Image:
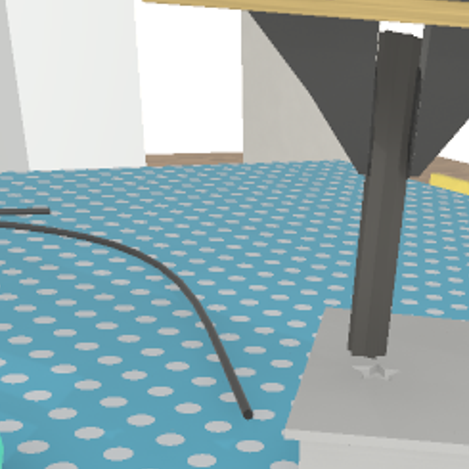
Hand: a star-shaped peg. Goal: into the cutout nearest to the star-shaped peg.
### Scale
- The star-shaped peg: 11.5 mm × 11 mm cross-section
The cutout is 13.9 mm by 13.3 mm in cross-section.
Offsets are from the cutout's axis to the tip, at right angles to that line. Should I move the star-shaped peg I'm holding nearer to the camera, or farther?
I should move it farther.
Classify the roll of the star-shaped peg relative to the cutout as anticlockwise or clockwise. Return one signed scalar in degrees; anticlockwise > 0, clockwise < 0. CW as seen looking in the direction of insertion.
-4.4
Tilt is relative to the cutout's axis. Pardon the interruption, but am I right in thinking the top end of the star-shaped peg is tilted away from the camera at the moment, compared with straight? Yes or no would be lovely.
Yes
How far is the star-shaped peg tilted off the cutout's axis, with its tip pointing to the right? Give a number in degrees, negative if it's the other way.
-2.9
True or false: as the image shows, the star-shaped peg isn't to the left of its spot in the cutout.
False
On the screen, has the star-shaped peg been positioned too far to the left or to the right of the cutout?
It has been positioned too far to the left.
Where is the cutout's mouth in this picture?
(376, 372)
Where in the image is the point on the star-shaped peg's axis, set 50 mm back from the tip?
(386, 168)
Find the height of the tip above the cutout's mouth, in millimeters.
6 mm
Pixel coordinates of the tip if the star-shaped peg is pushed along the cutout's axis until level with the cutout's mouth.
(364, 374)
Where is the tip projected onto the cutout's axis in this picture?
(378, 351)
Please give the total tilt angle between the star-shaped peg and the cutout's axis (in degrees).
7.0°
